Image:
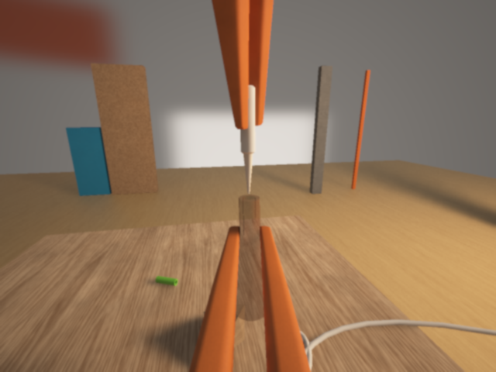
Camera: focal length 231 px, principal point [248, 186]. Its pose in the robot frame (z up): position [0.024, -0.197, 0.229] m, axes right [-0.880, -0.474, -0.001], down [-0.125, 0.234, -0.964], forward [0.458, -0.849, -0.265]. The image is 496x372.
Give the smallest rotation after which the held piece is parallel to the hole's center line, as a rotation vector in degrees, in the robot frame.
[0, 0, 0]
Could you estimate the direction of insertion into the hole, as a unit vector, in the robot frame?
[-0.01, -0.01, -1.00]
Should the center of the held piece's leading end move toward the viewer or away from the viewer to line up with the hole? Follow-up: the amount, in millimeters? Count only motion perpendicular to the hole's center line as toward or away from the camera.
0 mm
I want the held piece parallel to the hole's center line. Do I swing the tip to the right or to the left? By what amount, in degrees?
0.0°
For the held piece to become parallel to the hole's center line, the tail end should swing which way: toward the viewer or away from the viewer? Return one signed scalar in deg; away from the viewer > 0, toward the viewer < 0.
0.0
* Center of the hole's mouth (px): [249, 197]
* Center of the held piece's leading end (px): [248, 193]
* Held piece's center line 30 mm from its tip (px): [247, 145]
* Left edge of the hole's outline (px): [242, 197]
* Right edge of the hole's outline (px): [255, 197]
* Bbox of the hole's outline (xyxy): [242, 195, 255, 199]
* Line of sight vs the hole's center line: 71.6°
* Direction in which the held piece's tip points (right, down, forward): [0.02, 0.96, 0.27]
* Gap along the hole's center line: 3 mm
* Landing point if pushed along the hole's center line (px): [248, 197]
